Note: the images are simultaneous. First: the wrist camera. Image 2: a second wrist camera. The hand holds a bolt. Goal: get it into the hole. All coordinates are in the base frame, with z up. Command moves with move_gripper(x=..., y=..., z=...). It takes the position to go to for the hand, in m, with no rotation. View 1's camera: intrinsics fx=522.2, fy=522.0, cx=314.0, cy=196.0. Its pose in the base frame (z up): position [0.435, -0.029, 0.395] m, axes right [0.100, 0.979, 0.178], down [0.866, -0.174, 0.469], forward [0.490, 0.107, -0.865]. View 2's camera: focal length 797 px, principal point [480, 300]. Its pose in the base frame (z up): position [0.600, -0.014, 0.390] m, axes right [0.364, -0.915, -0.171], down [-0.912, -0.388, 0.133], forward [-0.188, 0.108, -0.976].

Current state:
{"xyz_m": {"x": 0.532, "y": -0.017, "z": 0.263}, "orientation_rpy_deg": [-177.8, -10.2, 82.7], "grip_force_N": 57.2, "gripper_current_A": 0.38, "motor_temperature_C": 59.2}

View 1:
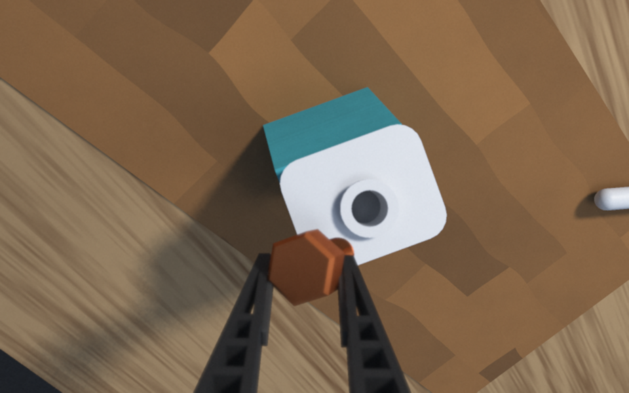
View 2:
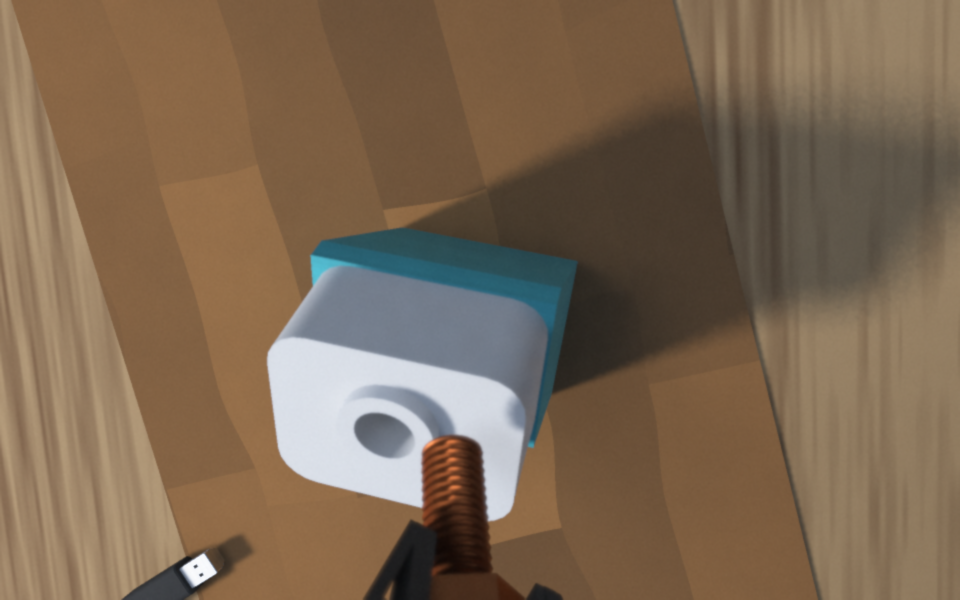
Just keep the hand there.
move_gripper(x=0.532, y=-0.017, z=0.263)
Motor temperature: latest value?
59.2 C
